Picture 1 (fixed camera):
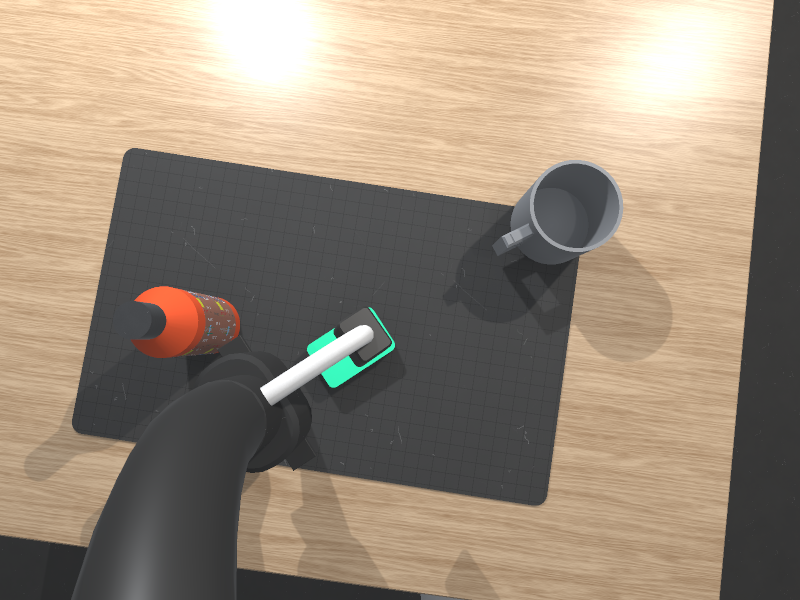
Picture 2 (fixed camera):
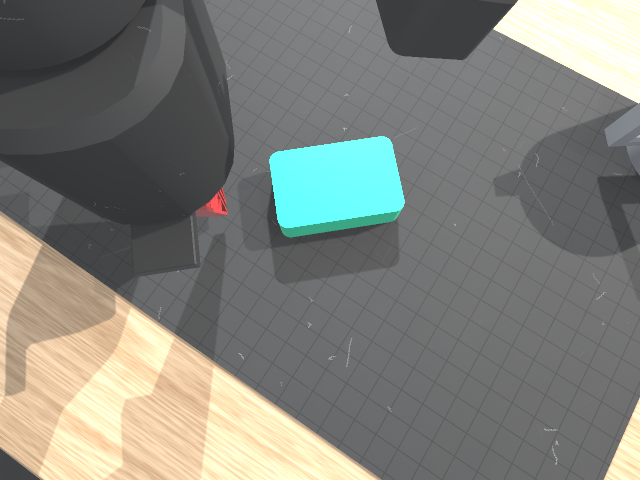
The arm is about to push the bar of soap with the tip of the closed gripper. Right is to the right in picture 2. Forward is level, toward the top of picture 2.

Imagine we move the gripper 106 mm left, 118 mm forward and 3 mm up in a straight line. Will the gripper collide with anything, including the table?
Yes.
